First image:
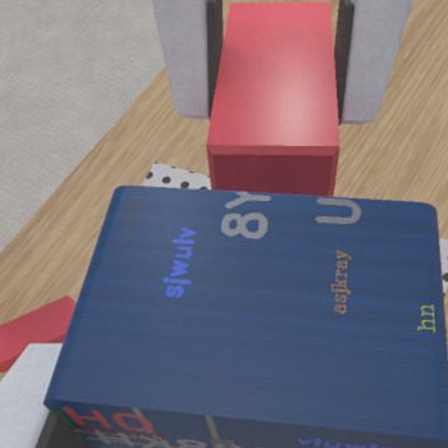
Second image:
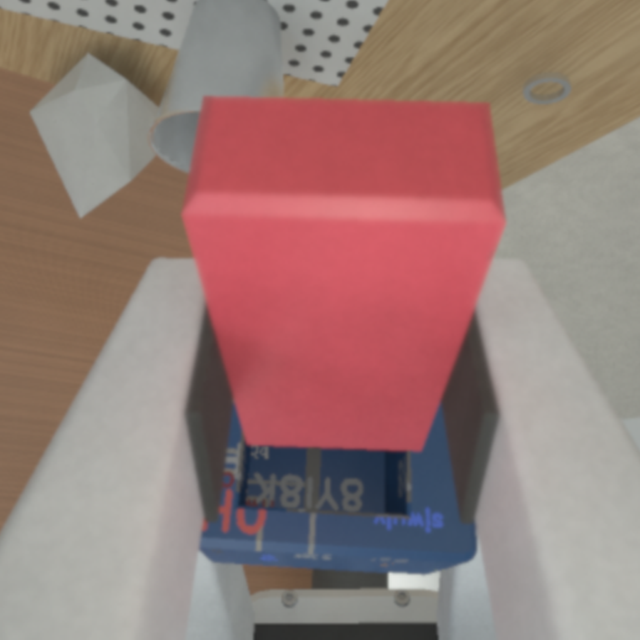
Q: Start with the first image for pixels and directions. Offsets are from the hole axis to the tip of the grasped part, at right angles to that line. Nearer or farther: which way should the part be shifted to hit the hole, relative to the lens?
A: Nearer

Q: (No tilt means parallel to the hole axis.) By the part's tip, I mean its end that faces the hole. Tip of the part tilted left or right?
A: Right

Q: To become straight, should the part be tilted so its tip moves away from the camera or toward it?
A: It should be tilted so its tip moves away from the camera.

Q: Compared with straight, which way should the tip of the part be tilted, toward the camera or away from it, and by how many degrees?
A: Away from the camera, 5.6°
